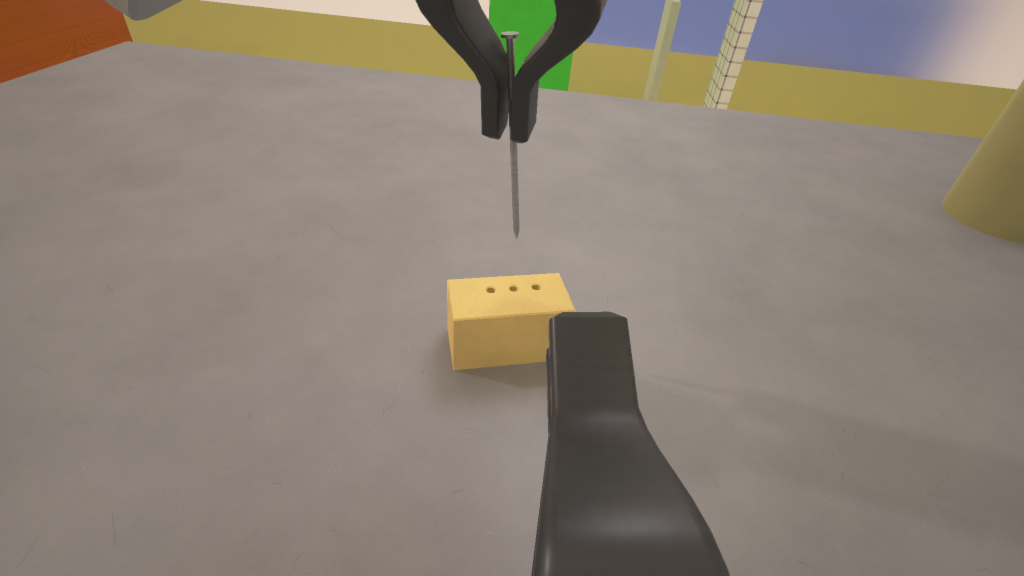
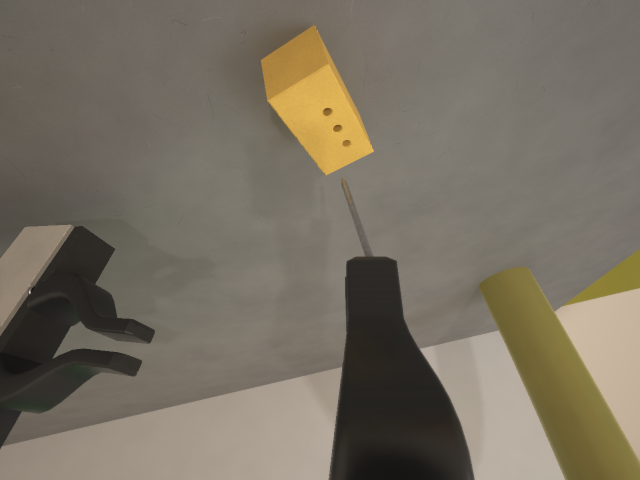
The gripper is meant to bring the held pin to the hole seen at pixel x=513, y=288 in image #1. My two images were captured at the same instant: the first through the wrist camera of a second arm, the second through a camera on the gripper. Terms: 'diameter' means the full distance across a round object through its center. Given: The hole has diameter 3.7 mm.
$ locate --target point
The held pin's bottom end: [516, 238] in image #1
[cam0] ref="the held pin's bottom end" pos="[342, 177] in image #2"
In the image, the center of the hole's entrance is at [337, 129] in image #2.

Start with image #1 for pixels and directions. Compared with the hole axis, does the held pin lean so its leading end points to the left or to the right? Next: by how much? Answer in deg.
6 deg right

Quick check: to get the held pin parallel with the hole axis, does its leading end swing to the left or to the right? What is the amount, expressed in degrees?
6 deg left

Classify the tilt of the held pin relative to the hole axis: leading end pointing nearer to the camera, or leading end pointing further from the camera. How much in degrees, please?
1 deg nearer

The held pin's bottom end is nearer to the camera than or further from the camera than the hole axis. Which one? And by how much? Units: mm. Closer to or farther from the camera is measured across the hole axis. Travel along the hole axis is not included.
3.9 mm nearer

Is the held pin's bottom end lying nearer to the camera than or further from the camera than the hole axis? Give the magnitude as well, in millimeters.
3.9 mm nearer
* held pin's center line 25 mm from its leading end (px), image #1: [514, 177]
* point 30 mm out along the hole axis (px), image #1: [519, 226]
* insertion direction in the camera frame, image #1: [-0.07, 0.78, 0.62]
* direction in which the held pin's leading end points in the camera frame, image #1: [0.03, 0.80, 0.60]
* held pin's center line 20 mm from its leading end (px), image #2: [355, 216]
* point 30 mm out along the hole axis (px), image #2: [354, 182]
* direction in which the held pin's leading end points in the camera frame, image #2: [-0.19, -0.76, 0.62]
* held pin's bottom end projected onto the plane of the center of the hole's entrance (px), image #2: [328, 130]
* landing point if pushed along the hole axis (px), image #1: [511, 293]

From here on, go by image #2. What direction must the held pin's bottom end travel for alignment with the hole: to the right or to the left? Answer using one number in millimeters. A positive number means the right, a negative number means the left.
+3.9

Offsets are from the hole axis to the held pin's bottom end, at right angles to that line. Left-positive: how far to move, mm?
-3.9 mm
